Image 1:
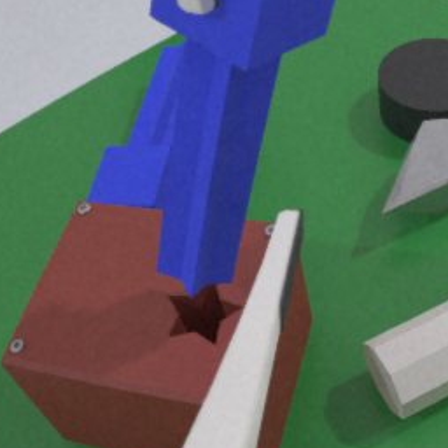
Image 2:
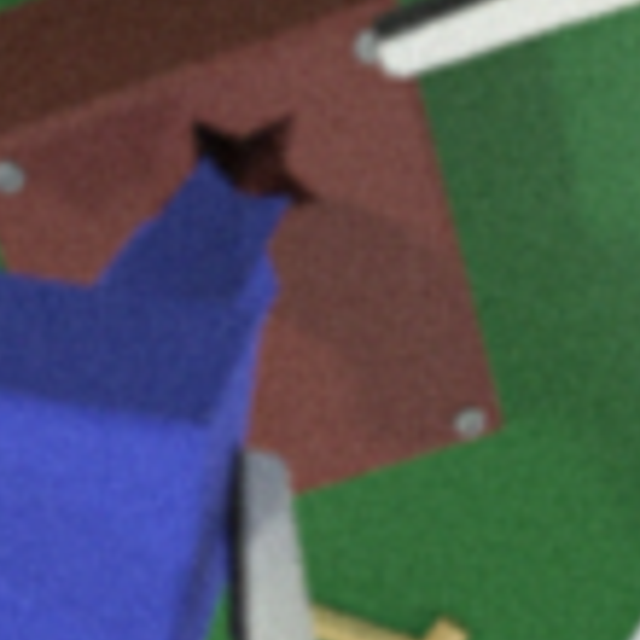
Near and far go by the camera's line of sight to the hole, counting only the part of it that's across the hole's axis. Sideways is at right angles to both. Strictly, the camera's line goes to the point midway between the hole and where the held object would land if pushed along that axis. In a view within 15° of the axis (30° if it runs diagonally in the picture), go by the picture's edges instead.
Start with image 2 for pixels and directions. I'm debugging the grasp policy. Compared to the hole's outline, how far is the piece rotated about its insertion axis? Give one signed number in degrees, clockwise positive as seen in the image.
23°
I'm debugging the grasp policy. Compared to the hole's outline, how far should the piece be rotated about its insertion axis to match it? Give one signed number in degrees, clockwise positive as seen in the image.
-23°
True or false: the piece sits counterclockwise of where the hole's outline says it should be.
False.
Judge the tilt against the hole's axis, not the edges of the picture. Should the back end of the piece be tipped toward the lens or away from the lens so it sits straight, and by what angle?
Away from the lens, 17°
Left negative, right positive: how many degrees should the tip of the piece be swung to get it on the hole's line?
-13°
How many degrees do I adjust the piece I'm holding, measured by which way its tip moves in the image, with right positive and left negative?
-13°
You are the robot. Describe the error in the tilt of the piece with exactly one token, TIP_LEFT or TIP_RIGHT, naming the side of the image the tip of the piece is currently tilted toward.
TIP_RIGHT
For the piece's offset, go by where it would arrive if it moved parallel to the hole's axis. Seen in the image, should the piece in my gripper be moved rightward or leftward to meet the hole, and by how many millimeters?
Rightward, 5.4 mm
